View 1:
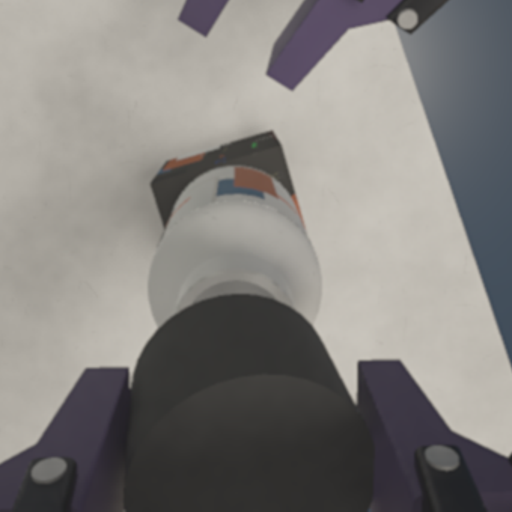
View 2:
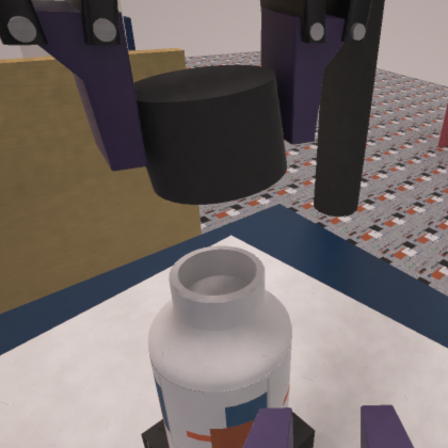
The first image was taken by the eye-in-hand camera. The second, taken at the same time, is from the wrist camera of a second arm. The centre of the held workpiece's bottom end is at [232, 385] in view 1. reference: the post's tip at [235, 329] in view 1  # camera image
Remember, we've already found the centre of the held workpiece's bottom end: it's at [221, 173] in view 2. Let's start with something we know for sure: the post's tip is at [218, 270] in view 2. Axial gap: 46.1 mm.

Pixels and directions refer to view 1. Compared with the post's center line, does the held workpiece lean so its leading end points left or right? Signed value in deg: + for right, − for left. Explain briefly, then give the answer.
Leading end at [232, 385]
20 mm back along its center line: [246, 450]
If it were straight, that would be at [232, 443]
The difference has a component of 14.1 px right
At about 5.39 px/mm, that's 14.1 / 5.39 = 2.6 mm
Its rear end leans asin(2.6 / 20) = 7° that way, so its leading end points left
Answer: -7

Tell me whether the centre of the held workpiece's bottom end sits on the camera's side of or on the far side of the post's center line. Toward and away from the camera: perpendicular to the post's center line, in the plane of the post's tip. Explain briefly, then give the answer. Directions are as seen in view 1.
View 1: leading end at [232, 385], post at [235, 329]
View 2: leading end at [221, 173], post at [218, 270]
Let g be the gap along the axis, d the offset away from view 1's camera, and s the offset to the right in view 1
s ≈ -0.7 mm
In view 1 it looks 11.6 mm out along the axis: 0.43 g + 0.91 d = 11.6
In view 2 it looks 32.1 mm out along the axis: 0.8 g + 0.57 d - 0.19 s = 32.1
Solving: g = 46.5 mm, d = -9.2 mm
Answer: Camera's side

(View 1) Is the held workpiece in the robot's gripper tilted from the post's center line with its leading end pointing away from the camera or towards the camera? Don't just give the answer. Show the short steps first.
Leading end at [232, 385]
20 mm back along its center line: [246, 450]
If it were straight, that would be at [232, 443]
The difference has a component of 7.7 px away from the camera
At about 4.96 px/mm, that's 7.7 / 4.96 = 1.6 mm
Its rear end leans asin(1.6 / 20) = 5° that way, so its leading end points towards the camera
Answer: Towards
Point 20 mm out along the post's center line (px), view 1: [235, 363]
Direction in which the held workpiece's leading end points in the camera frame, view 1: [-0.16, -0.21, 0.96]
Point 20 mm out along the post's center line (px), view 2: [214, 228]
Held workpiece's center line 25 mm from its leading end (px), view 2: [204, 96]
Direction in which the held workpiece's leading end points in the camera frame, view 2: [0.06, 0.82, 0.56]
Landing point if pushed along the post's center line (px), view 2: [228, 282]
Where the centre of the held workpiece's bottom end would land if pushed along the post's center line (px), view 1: [233, 301]
